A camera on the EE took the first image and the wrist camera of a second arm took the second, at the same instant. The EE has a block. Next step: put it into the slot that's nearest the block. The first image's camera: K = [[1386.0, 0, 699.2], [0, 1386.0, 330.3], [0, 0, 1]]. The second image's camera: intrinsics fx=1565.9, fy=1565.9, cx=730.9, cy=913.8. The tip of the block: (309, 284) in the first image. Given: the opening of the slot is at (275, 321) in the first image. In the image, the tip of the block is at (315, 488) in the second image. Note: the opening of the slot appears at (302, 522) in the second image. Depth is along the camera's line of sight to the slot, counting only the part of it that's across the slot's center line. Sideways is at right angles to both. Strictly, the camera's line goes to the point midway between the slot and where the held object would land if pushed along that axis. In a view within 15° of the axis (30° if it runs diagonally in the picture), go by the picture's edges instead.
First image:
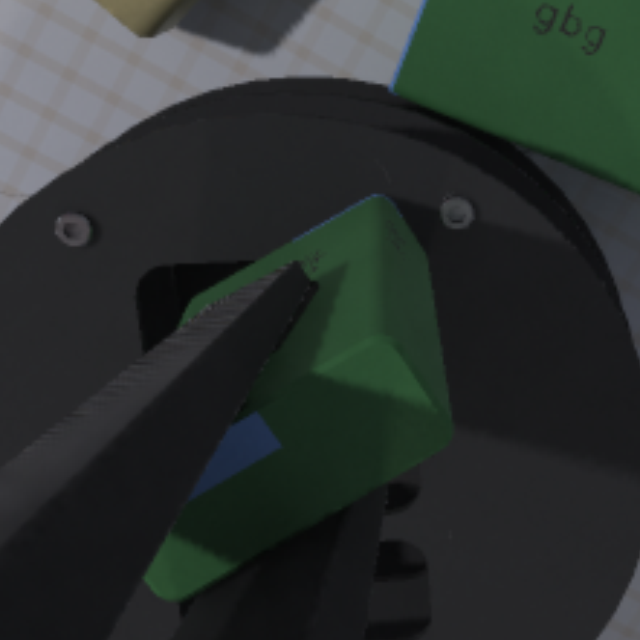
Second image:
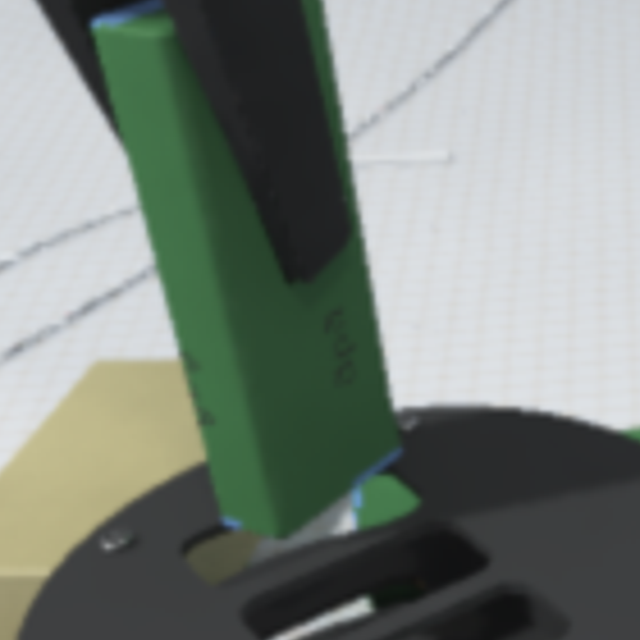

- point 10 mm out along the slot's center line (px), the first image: (265, 340)
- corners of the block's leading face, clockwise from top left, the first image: (187, 305), (382, 192), (428, 264), (237, 375)
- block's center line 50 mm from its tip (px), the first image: (291, 386)
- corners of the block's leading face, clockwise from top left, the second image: (223, 524), (343, 439), (402, 453), (285, 541)
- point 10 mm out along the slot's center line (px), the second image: (286, 472)
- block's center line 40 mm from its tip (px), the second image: (266, 262)
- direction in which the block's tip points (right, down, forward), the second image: [0.02, 0.72, 0.69]
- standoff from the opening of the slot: 2 mm
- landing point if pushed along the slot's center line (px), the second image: (318, 495)
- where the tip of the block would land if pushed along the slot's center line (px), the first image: (310, 281)
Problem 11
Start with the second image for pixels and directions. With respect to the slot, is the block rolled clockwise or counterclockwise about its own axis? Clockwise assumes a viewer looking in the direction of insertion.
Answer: counterclockwise
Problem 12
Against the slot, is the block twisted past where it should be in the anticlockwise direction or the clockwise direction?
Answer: anticlockwise
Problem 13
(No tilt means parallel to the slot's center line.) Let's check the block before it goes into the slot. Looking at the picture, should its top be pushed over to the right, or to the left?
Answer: Left
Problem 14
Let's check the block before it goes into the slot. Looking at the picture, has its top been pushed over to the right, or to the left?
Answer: Right
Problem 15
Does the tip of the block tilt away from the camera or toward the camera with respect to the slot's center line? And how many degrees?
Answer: toward, 2°
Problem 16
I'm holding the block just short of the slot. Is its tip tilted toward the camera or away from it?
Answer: Toward the camera.
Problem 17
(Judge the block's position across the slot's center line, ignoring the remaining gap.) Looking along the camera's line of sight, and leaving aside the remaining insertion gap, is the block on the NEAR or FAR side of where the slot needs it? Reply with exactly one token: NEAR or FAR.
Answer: FAR
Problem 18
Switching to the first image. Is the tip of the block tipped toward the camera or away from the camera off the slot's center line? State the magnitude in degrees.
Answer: away, 3°
